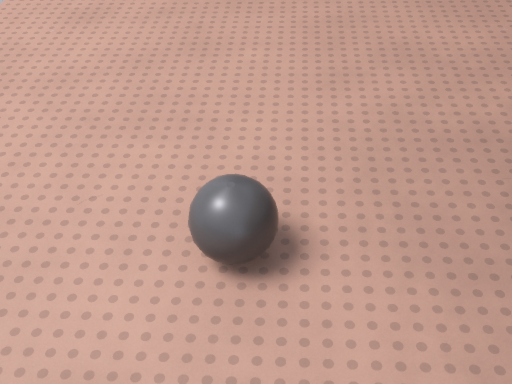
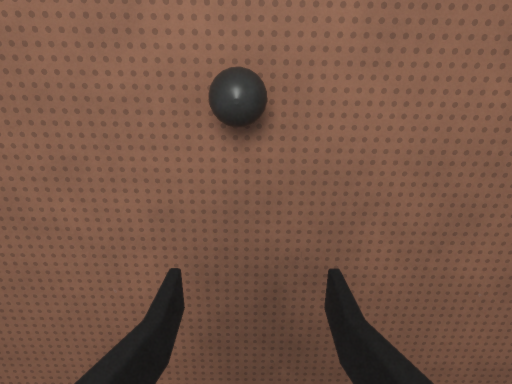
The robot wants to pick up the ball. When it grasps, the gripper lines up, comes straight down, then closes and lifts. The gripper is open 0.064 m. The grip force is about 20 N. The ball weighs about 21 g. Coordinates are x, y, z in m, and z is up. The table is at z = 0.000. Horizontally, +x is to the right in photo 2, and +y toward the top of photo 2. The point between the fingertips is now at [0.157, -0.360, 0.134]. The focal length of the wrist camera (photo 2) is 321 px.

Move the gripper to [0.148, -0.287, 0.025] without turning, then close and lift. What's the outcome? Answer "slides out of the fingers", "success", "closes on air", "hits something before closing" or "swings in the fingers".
success

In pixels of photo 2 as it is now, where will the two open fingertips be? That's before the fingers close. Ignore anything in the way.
[194, 96] and [288, 96]

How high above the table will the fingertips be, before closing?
0.025 m

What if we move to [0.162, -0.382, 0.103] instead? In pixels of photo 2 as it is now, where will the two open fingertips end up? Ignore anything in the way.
[206, 286] and [320, 286]

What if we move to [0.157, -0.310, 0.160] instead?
[151, 216] and [356, 217]
